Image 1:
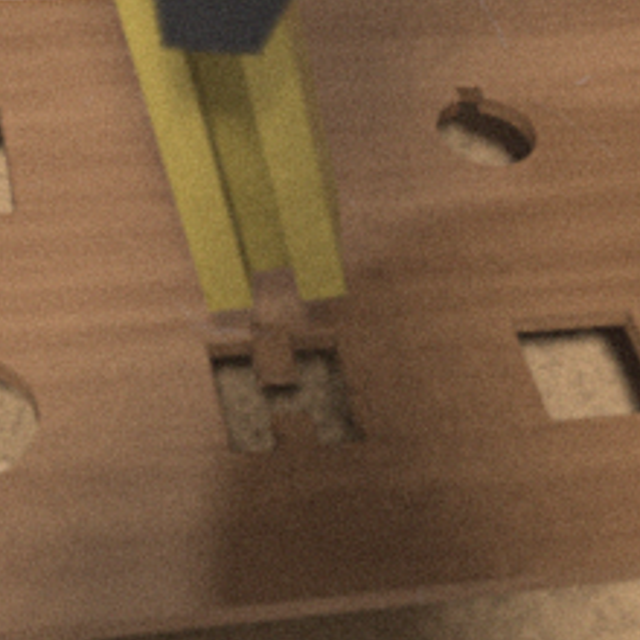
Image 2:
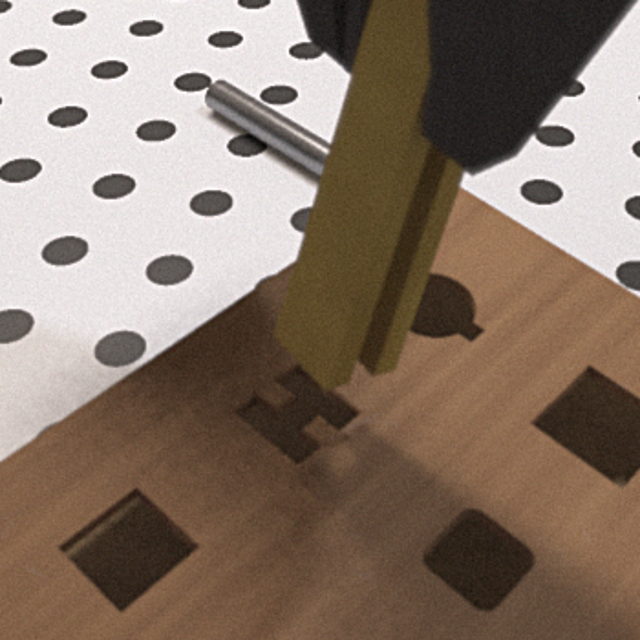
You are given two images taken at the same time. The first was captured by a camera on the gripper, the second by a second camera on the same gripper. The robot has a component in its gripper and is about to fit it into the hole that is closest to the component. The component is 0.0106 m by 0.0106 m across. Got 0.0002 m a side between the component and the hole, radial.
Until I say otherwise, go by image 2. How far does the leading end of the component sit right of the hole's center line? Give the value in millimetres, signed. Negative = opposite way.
4

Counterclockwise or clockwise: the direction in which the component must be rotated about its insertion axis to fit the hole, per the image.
counterclockwise

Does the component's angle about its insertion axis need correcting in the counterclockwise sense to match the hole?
Yes.

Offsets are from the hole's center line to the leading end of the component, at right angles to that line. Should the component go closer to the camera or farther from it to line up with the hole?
Farther

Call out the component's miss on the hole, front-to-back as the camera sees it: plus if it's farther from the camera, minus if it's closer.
-1 mm

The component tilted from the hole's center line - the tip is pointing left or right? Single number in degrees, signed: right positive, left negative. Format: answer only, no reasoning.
-10.9

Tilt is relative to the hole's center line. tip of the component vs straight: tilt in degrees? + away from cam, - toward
-13.1°

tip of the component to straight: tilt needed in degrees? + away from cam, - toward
+13.1°
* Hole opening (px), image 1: (286, 388)
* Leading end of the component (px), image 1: (276, 255)
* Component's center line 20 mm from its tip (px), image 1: (230, 75)
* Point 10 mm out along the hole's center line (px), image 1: (302, 304)
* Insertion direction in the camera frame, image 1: [-0.09, 0.80, 0.59]
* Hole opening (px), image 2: (298, 411)
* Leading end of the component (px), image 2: (332, 357)
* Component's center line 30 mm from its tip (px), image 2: (404, 136)
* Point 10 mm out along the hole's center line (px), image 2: (302, 357)
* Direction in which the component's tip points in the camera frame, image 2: [-0.28, 0.88, 0.38]
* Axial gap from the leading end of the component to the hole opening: 12 mm
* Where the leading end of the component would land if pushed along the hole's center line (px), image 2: (326, 421)
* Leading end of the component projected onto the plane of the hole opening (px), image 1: (259, 355)

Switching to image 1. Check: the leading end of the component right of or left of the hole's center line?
Left

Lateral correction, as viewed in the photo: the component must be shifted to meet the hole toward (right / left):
Right
